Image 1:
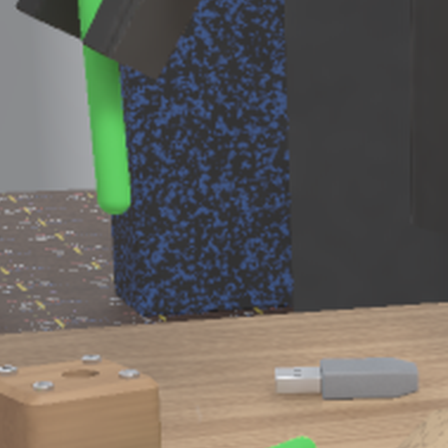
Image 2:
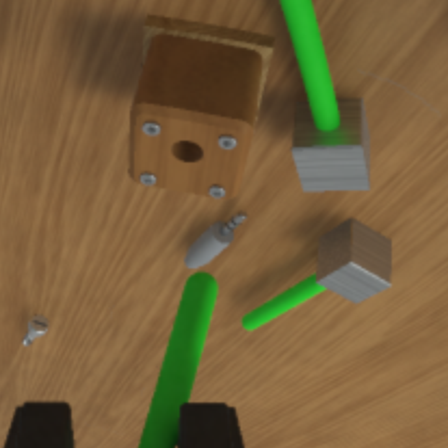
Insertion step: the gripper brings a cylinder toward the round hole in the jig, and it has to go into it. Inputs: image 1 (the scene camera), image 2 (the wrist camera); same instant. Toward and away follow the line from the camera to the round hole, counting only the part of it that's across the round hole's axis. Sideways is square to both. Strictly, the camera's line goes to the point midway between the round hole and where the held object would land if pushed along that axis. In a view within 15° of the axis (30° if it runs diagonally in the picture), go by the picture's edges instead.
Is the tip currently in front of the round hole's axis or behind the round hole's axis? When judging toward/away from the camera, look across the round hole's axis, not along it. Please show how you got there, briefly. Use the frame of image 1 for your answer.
Image 1: tip at (115, 214), round hole at (80, 373)
Image 2: tip at (205, 274), round hole at (187, 151)
Let g be the gap along the axis, d the offset away from image 1's camera, and s the offset to the right in image 1
s ≈ 8.9 mm
In image 1 it looks 34.0 mm out along the axis: 0.97 g + 0.23 d = 34.0
In image 2 it looks 8.6 mm across the axis (right is positive): -0.92 d + 0.39 s = 8.6
Solving: g = 36.4 mm, d = -5.6 mm
So: in front

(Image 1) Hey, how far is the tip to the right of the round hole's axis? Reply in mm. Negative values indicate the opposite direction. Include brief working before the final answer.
Tip at (115, 214), round hole at (80, 373)
Gap along the axis ≈ 36.3 mm
Pushed straight in, it lands at (124, 378)
Its miss has a component of 43.5 px to the right
Scale that way ≈ 4.87 px/mm
Offset = 43.5 / 4.87 = 8.9 mm
So: 8.9

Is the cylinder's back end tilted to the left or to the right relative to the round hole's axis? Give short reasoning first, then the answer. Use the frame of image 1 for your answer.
Tip at (115, 214)
30 mm back along its center line: (102, 73)
If it were straight, that would be at (108, 73)
The difference has a component of 6.0 px to the left
At about 5.04 px/mm, that's 6.0 / 5.04 = 1.2 mm
Its back end leans asin(1.2 / 30) = 2° that way, so its tip points to the right
So: left
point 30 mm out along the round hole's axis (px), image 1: (72, 239)
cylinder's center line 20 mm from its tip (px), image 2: (181, 361)
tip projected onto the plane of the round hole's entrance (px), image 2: (227, 143)
